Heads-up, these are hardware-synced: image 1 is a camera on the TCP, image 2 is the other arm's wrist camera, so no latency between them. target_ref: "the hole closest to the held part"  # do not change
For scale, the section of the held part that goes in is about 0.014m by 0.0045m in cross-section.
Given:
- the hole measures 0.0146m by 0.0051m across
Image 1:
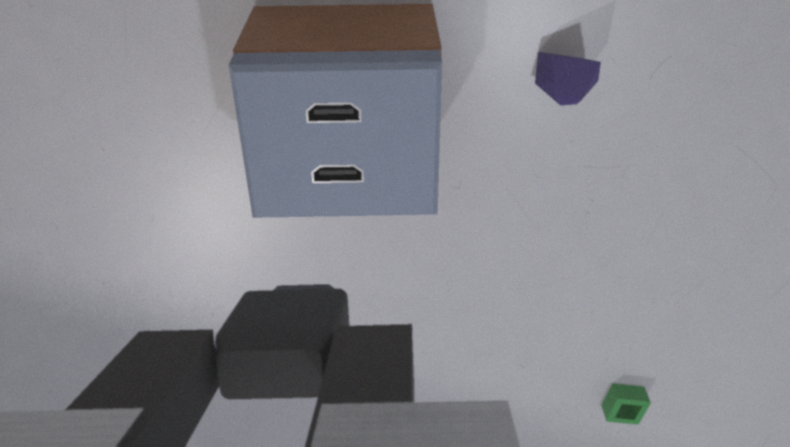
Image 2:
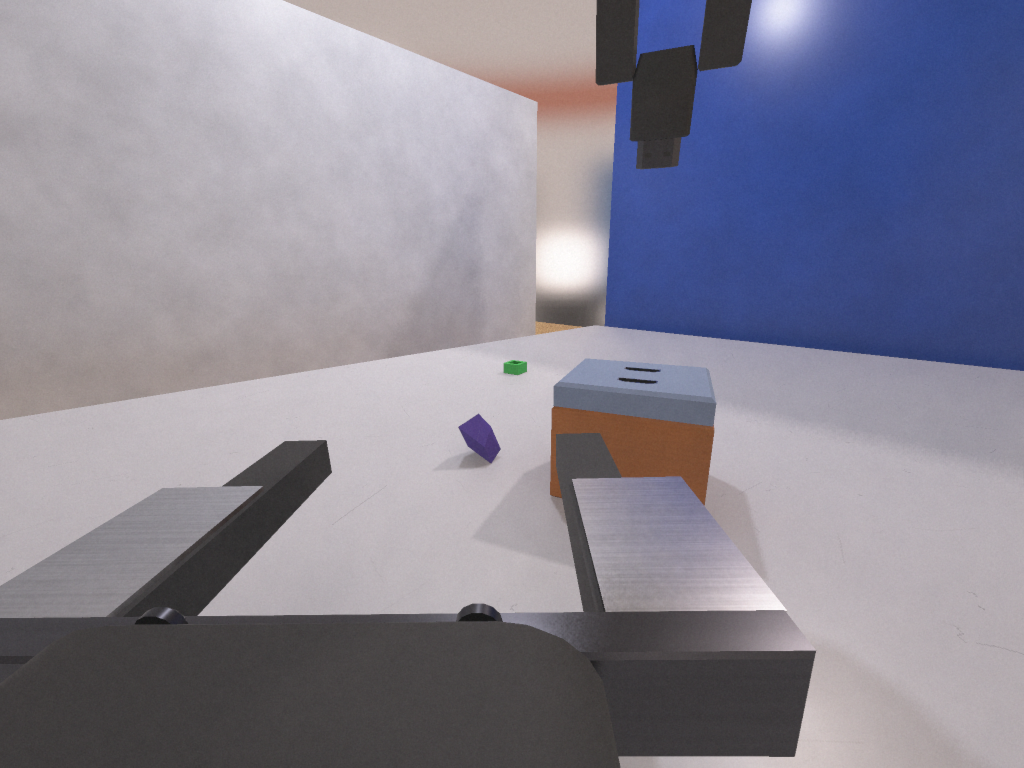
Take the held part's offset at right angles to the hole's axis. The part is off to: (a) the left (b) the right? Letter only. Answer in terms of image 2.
b
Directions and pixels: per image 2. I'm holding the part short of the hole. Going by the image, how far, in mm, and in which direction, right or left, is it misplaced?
1.2 mm, right
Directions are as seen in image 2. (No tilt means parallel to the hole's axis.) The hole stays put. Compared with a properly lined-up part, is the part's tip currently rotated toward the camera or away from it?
The tip is rotated 20.4° away from the camera.
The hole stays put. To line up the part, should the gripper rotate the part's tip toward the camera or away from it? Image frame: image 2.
Rotate the tip 20.4° toward the camera.
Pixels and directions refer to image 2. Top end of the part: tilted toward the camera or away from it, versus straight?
Toward
